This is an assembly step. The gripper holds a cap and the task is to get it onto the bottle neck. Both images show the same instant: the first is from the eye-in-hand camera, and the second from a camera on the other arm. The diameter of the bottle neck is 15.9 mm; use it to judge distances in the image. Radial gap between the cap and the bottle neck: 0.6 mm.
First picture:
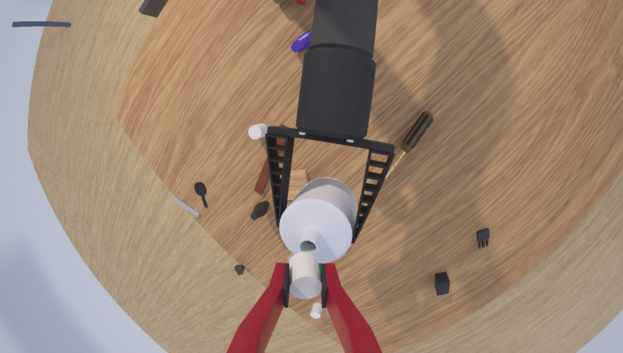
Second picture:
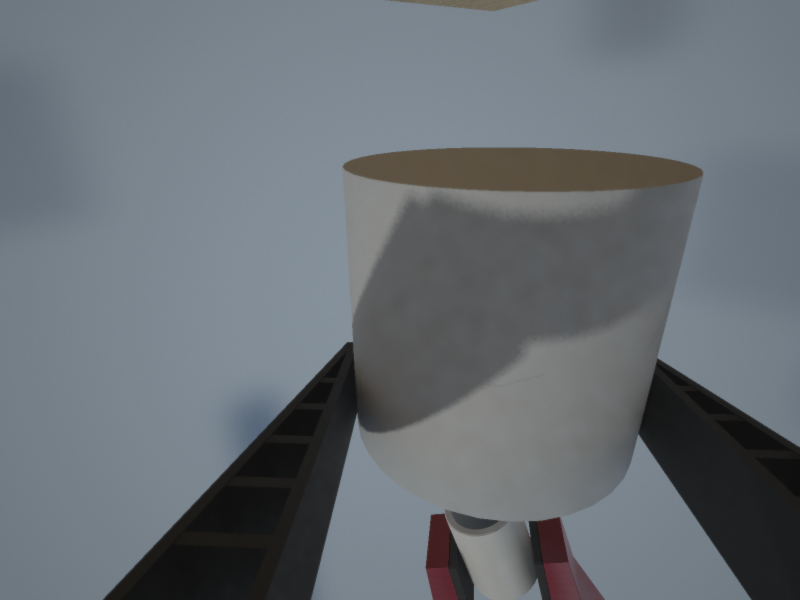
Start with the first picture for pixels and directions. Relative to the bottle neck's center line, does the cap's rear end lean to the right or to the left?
Right

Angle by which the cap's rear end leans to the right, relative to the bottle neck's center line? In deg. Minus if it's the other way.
18

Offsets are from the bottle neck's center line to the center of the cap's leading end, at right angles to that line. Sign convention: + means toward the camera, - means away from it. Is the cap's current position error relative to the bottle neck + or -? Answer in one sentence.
The error is -.

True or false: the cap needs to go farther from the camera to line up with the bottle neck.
False
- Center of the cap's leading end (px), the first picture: [303, 263]
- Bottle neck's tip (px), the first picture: [308, 247]
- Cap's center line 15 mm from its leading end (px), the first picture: [304, 276]
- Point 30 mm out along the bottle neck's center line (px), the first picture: [296, 272]
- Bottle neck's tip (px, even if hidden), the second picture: [482, 479]
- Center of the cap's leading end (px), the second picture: [479, 503]
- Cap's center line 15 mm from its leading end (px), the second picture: [493, 540]
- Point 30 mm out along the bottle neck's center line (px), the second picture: [476, 558]
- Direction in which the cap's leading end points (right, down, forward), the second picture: [-0.34, -0.88, -0.33]
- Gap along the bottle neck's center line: 13.6 mm
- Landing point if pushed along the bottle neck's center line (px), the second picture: [482, 466]
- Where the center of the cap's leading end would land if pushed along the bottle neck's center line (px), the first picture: [308, 252]

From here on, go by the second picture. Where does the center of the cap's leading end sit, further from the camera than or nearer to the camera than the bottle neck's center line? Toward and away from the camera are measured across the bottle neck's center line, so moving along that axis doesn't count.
Further

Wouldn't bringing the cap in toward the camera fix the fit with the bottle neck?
Yes
